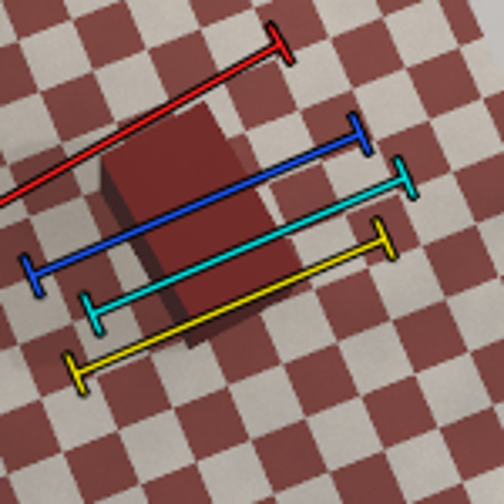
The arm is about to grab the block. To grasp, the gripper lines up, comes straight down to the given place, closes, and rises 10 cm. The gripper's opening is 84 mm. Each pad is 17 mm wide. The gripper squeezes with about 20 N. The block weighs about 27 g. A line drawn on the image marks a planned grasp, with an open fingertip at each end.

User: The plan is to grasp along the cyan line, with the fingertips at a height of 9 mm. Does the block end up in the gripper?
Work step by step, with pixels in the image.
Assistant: Open fingertips: [92, 314] and [405, 177]
Way in: clear.
The fingers overlap it by 13 mm from their tips.
Width at the pads: 29 mm
Once gripped, the pads press on it head-on.
Weight: about 27 g
Center of mass: [196, 227], 9 mm horizontally from the middle of where it's gripped
The pads can hold that.
Answer: Yes.
